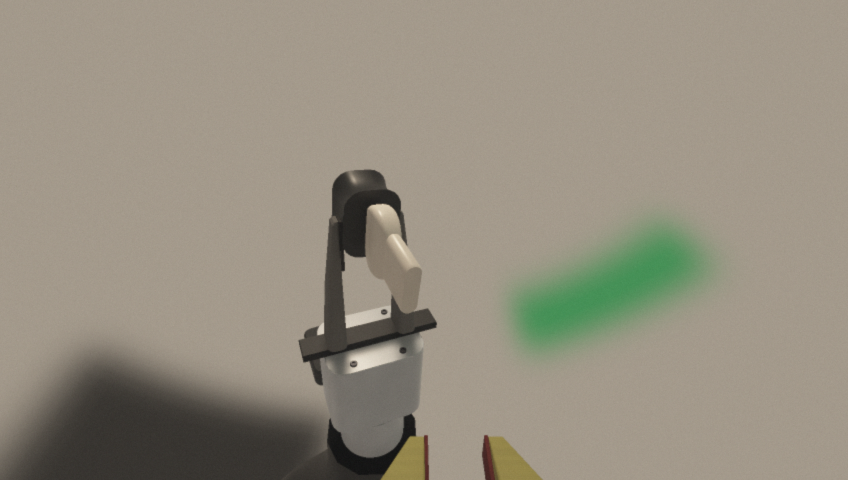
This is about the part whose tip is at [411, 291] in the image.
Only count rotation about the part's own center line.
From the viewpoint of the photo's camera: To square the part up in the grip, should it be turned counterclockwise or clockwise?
Counterclockwise
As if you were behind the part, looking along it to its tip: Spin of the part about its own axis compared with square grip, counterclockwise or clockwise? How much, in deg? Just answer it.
Counterclockwise, 4°
